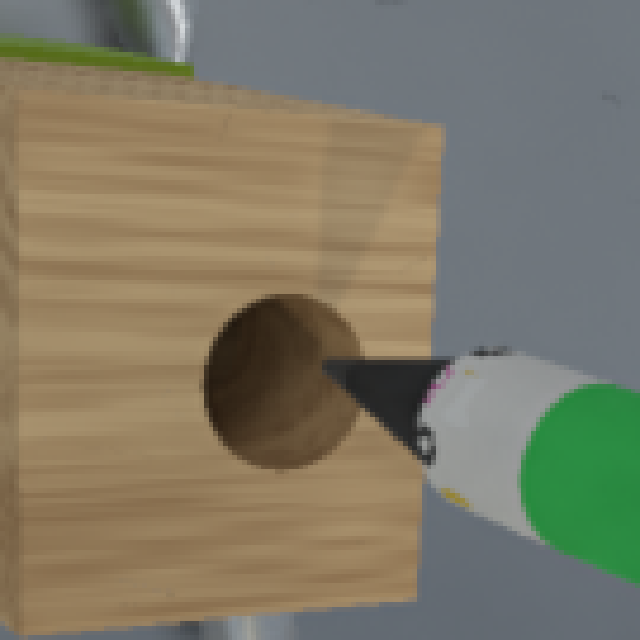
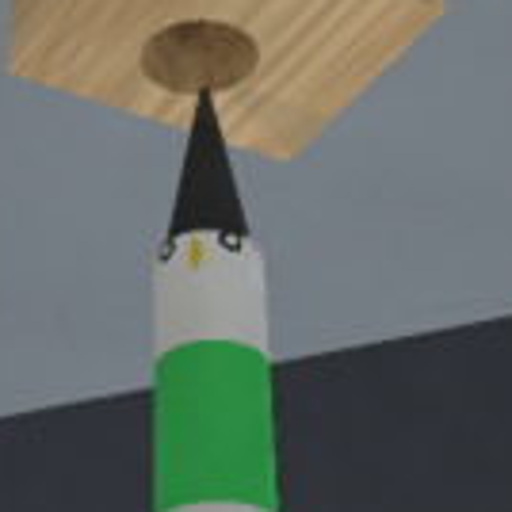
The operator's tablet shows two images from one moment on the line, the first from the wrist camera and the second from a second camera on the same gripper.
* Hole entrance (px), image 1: (286, 383)
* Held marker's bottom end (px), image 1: (328, 366)
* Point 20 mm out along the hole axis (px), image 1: (401, 429)
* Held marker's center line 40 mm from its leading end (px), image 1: (595, 471)
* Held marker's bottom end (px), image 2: (204, 90)
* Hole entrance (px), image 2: (199, 58)
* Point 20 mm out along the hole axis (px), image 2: (206, 185)
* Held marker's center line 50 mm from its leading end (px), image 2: (214, 456)
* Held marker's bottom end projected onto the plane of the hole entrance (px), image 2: (203, 72)
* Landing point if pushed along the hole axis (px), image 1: (312, 360)

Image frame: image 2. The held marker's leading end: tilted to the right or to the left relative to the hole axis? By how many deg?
Right, 1.3 degrees

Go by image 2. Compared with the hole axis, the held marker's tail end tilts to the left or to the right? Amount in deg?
Left, 1.3 degrees

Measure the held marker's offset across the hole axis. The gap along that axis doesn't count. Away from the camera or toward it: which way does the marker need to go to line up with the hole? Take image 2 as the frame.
toward

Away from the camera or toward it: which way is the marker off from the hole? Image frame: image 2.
away

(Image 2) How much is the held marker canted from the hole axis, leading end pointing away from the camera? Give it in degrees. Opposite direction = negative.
-0.5

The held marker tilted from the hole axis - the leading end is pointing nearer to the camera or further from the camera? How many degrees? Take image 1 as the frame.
Nearer, 1.3 degrees

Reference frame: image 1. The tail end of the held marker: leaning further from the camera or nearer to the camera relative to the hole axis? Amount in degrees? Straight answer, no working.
Further, 1.3 degrees
